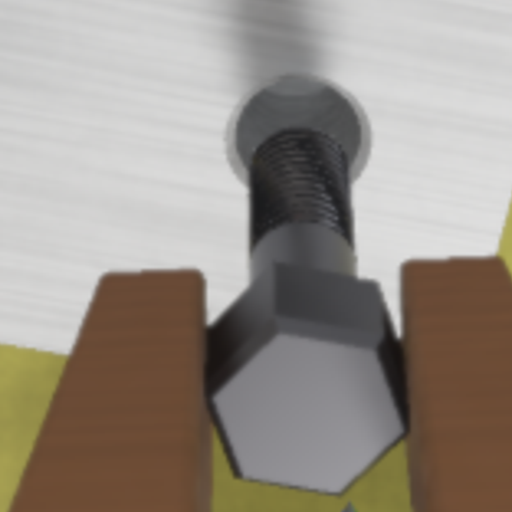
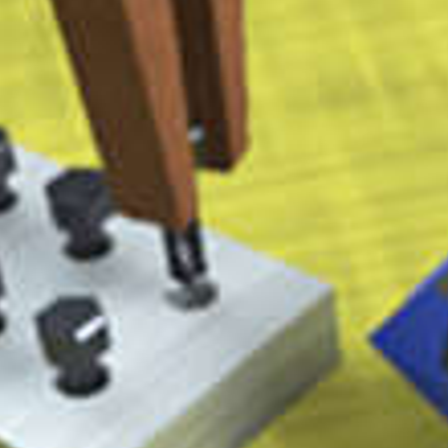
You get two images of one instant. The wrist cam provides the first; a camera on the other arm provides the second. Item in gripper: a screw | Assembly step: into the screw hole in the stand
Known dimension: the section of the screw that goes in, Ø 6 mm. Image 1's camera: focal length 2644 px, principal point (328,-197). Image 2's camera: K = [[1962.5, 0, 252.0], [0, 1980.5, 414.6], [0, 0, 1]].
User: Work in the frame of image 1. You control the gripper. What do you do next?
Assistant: It's lined up and straight, so push it straight in.
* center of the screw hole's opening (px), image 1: (298,140)
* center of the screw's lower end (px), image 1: (299,169)
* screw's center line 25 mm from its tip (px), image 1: (308,411)
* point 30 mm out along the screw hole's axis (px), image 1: (309,426)
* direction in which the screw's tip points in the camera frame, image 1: [-0.03, -0.34, 0.94]
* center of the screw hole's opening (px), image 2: (191,293)
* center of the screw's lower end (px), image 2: (188,273)
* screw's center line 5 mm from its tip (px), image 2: (184,246)
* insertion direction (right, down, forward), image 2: [0.11, 0.75, 0.66]
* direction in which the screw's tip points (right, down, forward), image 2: [0.11, 0.75, 0.66]
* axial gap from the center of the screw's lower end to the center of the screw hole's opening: 3.7 mm
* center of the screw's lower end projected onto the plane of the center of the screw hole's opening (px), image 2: (191,293)
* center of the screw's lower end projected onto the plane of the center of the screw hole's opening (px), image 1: (297,140)

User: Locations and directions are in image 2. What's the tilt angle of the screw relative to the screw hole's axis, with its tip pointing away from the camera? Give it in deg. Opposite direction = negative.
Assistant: 0
